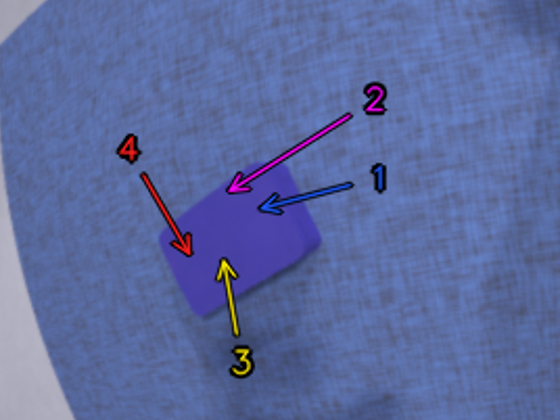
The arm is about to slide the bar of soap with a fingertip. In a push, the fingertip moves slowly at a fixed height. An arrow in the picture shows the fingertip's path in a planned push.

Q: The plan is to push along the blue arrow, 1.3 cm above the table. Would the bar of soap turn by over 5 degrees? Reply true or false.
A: true
